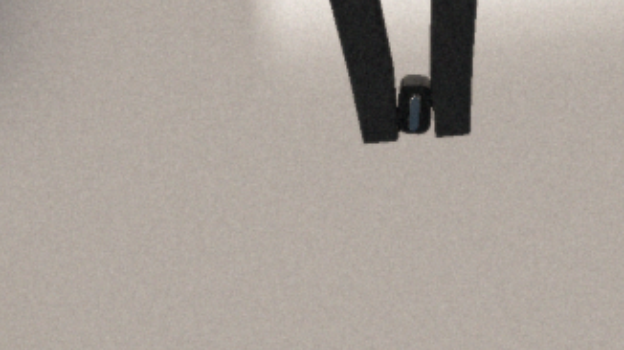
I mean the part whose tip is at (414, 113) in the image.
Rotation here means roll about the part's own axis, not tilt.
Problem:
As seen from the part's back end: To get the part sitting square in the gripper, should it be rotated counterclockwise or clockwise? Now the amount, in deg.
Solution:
clockwise, 9 deg
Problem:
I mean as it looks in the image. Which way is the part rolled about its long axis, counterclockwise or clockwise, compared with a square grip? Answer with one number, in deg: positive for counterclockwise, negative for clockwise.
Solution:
-9
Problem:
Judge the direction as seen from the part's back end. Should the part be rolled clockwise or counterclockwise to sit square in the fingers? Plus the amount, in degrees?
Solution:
clockwise, 9 deg
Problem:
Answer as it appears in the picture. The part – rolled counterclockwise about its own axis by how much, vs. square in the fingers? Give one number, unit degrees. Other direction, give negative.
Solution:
-9
